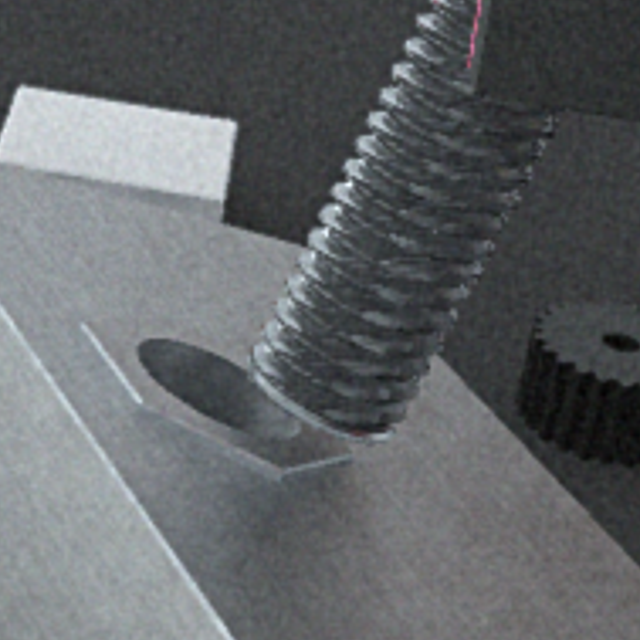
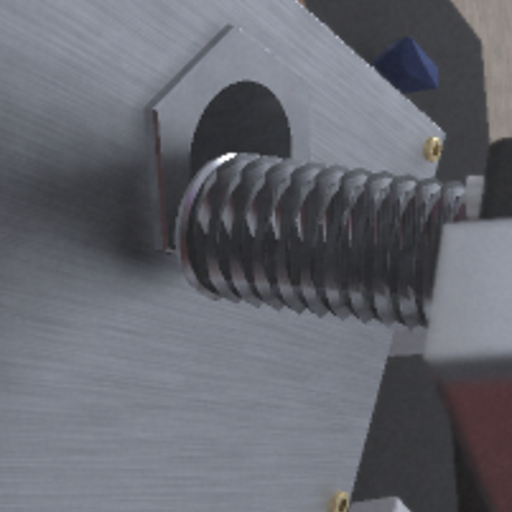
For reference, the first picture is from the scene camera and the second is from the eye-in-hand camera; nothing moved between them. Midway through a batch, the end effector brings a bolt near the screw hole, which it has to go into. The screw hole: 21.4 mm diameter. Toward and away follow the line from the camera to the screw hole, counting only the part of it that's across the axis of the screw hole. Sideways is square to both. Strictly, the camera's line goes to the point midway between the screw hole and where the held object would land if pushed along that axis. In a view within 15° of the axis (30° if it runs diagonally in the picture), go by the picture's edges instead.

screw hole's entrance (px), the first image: (218, 387)
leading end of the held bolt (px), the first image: (318, 401)
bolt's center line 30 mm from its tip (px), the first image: (430, 184)
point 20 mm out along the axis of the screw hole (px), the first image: (293, 245)
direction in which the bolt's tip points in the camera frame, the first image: [-0.36, 0.88, 0.31]
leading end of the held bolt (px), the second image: (224, 225)
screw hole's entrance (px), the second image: (244, 157)
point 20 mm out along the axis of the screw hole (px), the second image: (375, 178)
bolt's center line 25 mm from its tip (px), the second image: (399, 251)
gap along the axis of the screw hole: 3 mm
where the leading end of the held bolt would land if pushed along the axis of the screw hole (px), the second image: (201, 221)
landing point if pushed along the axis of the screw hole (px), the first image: (305, 425)

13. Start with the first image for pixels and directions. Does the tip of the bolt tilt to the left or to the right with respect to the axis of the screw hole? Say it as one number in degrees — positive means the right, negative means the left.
1
